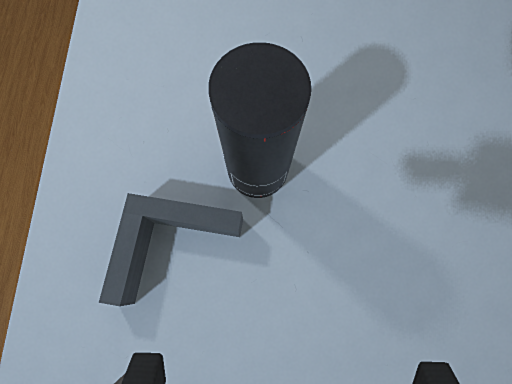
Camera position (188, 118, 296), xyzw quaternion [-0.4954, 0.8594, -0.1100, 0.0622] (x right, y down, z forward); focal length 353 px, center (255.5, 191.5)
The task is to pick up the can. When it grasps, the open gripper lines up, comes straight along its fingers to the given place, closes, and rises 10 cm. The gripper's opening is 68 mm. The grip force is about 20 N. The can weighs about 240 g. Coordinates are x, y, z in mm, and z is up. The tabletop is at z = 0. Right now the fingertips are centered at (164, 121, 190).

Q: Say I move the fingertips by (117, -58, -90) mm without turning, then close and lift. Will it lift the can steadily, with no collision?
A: Yes.

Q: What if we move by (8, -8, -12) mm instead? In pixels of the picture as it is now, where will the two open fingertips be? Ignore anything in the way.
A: (186, 321) and (402, 328)

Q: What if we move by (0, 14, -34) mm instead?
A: (153, 366) and (341, 373)

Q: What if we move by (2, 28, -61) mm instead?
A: (138, 365) and (296, 370)
